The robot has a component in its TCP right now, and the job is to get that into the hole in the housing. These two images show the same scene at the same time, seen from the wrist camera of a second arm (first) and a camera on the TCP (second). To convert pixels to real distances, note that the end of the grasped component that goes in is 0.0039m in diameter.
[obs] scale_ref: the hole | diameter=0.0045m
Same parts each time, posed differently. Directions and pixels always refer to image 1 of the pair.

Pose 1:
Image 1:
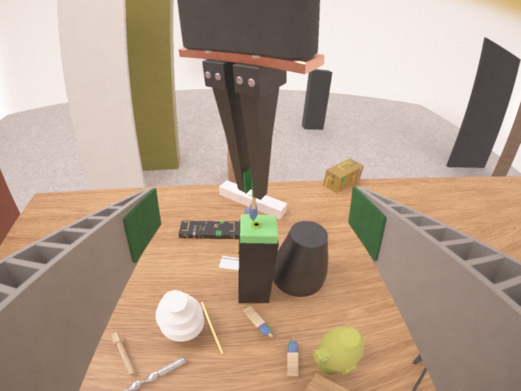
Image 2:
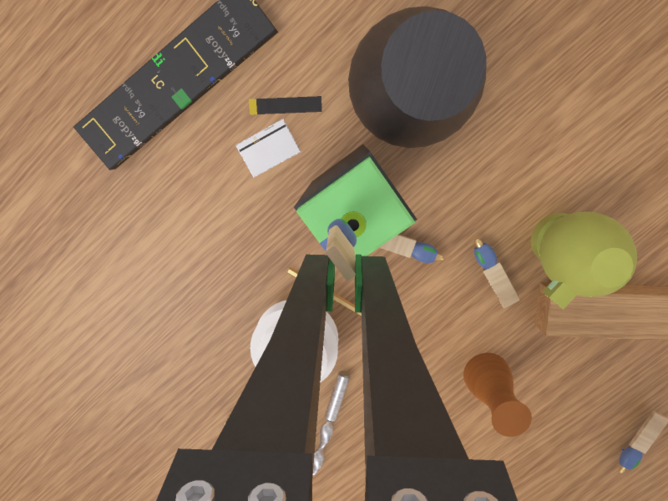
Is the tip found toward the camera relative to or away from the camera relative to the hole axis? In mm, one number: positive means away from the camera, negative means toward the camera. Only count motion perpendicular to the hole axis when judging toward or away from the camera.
1.7

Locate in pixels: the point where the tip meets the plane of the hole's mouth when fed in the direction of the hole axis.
(252, 222)

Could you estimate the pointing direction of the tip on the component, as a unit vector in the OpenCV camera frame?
[-0.04, 0.79, 0.61]

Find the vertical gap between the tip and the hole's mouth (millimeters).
2.8 mm

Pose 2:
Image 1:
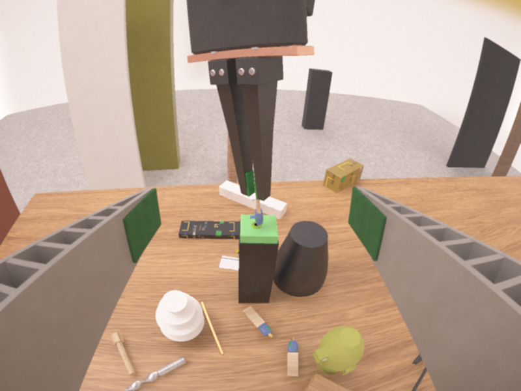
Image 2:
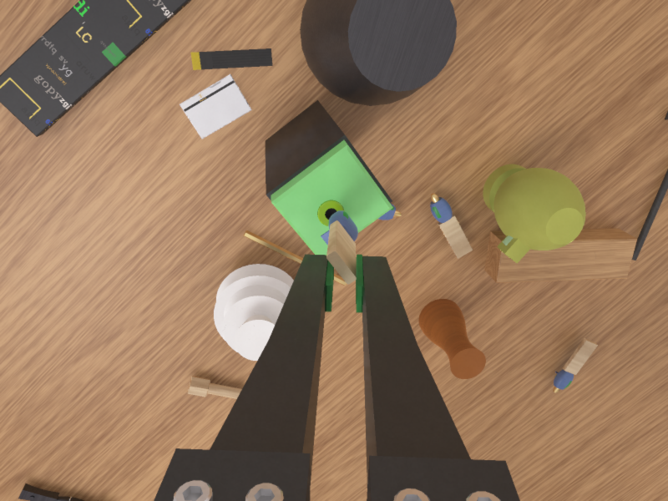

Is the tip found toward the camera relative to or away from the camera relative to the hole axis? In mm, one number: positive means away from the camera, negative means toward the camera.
-3.2

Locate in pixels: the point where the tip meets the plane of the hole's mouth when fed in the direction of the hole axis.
(259, 227)

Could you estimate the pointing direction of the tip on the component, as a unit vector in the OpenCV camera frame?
[0.06, 0.86, 0.50]

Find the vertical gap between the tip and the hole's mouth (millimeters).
0.3 mm

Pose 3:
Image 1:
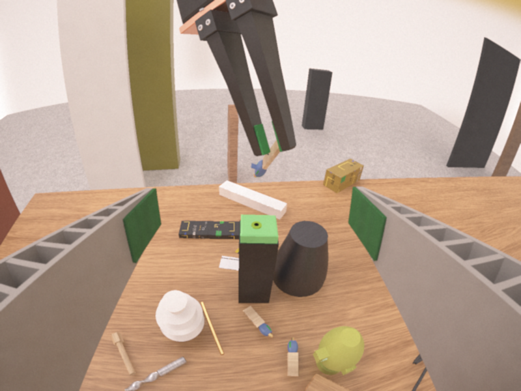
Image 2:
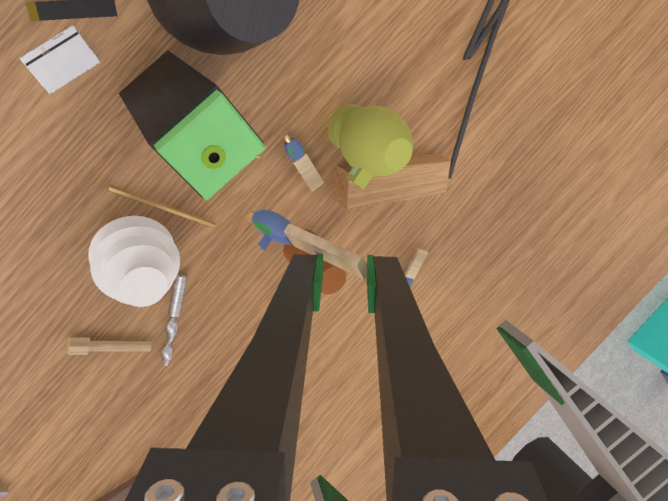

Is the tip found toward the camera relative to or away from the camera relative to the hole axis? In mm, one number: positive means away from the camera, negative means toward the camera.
-0.8

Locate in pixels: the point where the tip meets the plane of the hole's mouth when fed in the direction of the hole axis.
(252, 224)

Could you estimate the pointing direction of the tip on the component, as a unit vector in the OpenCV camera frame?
[-0.40, 0.47, 0.79]

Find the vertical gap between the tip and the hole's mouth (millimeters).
50.5 mm

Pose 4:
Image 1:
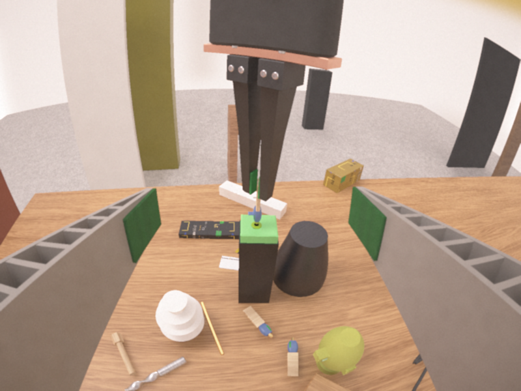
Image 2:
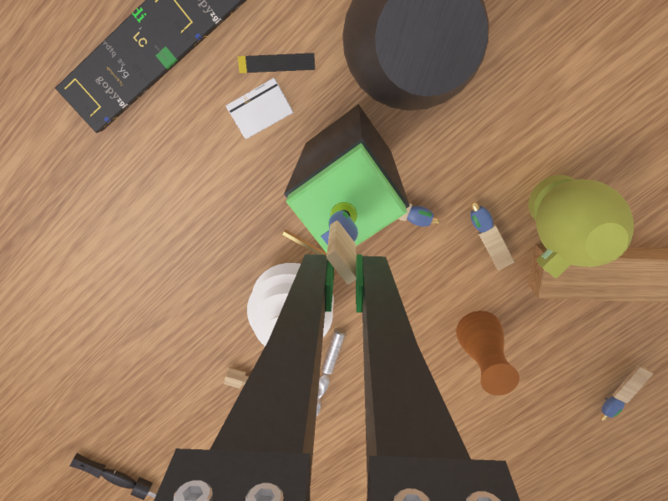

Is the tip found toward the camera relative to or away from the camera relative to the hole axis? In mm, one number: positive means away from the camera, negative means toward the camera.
0.0

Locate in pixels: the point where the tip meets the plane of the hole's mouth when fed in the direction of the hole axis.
(256, 224)

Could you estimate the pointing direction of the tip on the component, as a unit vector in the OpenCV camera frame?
[-0.06, 0.81, 0.58]

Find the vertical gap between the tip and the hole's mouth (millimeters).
1.3 mm

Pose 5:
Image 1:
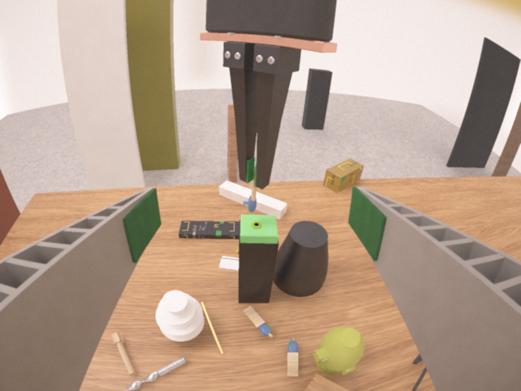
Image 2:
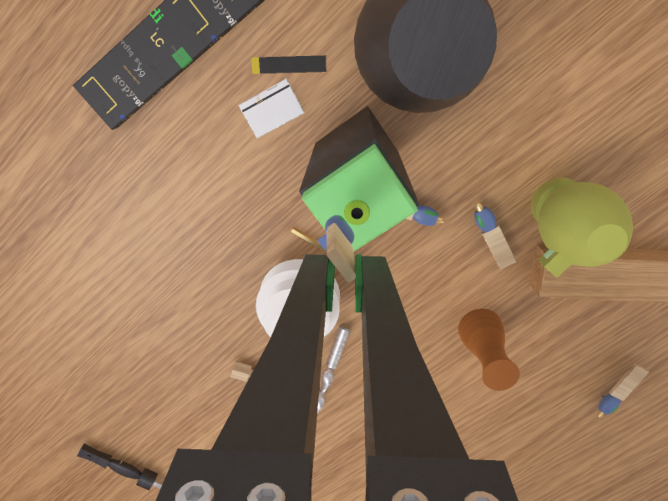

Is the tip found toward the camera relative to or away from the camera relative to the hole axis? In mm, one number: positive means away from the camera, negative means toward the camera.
3.1

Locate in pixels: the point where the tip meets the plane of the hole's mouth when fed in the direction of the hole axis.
(250, 221)

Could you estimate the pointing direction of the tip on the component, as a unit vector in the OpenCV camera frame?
[-0.13, 0.82, 0.55]

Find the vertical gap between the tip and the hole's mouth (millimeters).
9.4 mm
